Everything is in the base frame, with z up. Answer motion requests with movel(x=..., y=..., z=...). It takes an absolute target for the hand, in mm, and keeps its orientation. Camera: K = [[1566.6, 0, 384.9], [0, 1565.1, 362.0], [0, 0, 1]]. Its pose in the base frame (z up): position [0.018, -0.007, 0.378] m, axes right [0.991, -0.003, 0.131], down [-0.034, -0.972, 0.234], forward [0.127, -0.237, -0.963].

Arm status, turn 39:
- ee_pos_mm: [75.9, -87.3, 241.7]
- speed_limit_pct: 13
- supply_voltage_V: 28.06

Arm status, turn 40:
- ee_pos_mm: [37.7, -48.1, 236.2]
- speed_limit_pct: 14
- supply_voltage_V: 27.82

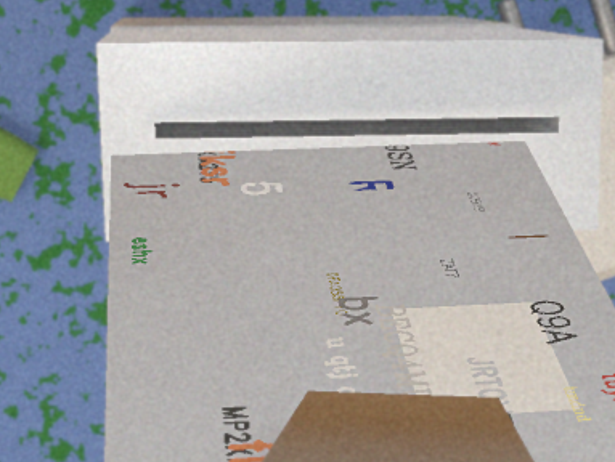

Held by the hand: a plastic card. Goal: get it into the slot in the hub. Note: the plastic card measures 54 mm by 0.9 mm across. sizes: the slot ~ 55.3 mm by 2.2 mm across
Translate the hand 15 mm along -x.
movel(x=22.7, y=-48.1, z=236.2)

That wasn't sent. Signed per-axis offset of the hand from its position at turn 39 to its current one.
[-38.2, 39.2, -5.5]

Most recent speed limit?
14%
